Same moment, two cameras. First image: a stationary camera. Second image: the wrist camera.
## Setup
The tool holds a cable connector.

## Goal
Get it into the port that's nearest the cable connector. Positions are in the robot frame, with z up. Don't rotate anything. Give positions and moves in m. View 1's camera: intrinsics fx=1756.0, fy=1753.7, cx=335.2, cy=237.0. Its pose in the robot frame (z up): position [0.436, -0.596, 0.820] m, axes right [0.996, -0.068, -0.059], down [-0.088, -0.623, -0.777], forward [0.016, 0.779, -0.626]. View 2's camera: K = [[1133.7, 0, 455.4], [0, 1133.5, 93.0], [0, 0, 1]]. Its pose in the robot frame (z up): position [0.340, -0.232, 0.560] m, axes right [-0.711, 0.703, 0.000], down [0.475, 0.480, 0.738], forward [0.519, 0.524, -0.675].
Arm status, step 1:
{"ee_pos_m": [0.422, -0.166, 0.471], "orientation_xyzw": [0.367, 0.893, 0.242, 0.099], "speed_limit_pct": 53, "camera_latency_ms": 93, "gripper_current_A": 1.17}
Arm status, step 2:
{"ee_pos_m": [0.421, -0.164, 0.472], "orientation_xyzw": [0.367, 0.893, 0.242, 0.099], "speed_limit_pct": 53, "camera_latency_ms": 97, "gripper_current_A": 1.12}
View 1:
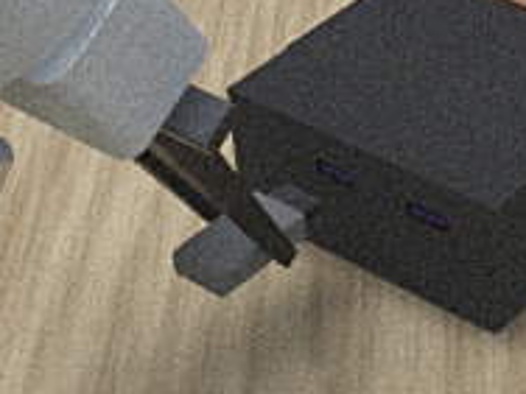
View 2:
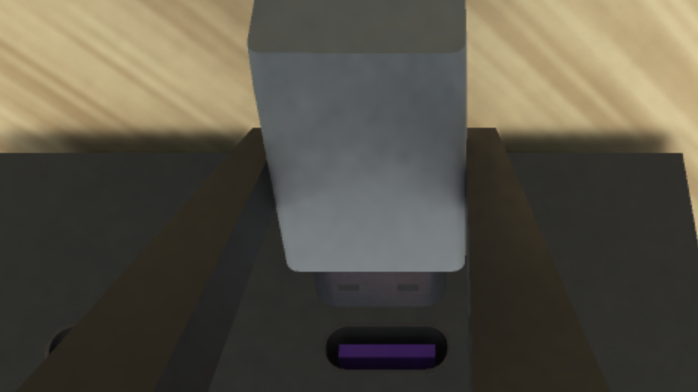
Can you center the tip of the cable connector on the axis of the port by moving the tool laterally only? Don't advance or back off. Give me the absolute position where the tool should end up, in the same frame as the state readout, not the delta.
[0.421, -0.164, 0.472]
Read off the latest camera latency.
97 ms
